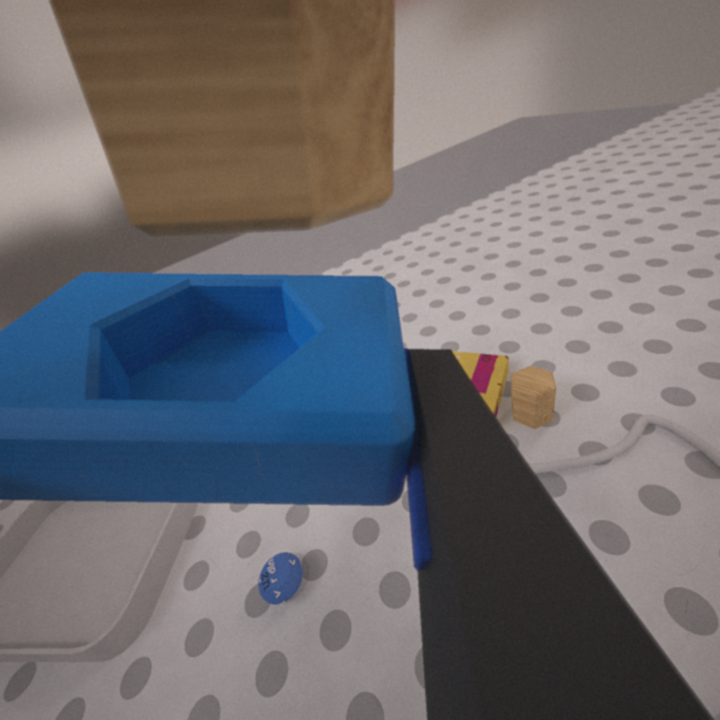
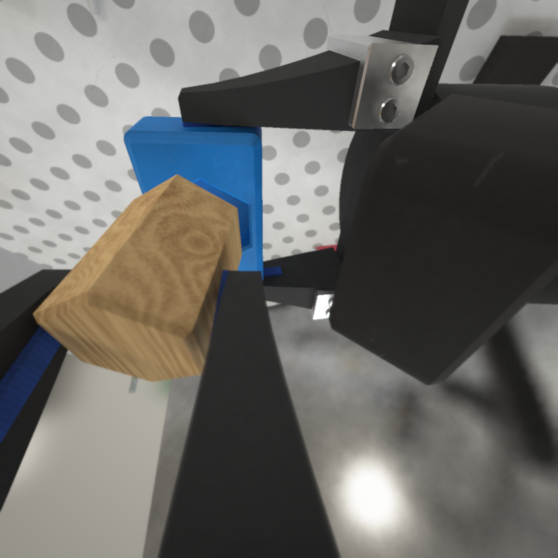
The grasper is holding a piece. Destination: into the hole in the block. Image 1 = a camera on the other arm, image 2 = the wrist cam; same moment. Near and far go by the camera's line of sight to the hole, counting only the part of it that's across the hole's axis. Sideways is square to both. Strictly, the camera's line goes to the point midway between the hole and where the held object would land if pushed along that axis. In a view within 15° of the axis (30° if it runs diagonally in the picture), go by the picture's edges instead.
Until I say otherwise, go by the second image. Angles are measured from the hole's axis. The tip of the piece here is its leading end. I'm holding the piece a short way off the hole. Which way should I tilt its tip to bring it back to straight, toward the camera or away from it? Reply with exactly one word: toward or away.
away
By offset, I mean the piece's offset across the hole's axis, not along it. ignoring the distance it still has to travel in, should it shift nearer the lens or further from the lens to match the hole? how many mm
further from the lens, 10.2 mm
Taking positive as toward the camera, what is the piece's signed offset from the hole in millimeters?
+10.2 mm
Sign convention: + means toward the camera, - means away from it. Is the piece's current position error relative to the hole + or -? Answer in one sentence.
The error is +.
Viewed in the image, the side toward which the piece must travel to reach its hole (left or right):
Right
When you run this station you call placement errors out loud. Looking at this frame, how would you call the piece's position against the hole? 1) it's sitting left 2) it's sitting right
1
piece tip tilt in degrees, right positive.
7
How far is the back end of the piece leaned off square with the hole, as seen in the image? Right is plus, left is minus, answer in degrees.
-7°
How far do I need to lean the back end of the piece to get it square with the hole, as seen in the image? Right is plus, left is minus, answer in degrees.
7°
